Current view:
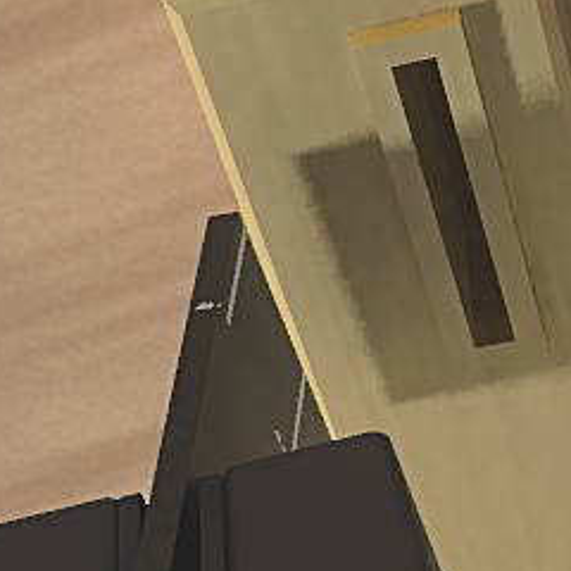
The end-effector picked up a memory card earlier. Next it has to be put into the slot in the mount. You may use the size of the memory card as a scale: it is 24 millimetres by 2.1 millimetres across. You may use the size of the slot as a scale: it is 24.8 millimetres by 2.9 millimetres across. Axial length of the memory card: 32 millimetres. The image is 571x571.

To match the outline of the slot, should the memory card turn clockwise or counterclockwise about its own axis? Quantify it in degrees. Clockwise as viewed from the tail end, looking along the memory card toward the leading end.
Clockwise, 1 degree
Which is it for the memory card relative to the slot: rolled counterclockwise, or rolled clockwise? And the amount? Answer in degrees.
Counterclockwise, 1 degree
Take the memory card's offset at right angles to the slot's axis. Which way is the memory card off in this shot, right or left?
It's off to the left.
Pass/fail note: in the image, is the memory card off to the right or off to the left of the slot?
Off to the left
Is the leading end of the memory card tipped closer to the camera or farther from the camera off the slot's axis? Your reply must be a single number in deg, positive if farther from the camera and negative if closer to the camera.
-1
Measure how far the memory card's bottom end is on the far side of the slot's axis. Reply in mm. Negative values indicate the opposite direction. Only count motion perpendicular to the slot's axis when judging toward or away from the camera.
9.2
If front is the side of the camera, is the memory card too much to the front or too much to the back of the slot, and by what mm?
Too much to the back, 9.2 mm.
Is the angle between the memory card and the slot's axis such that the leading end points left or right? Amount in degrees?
Right, 5 degrees
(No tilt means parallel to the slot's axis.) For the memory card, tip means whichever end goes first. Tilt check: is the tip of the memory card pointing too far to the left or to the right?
right
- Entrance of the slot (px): (456, 211)
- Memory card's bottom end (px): (278, 342)
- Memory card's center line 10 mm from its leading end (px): (261, 447)
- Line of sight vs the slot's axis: 39 degrees
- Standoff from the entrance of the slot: 2.6 mm
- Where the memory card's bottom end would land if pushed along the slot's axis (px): (278, 317)
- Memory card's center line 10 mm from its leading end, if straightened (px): (274, 445)
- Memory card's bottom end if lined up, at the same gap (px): (458, 236)
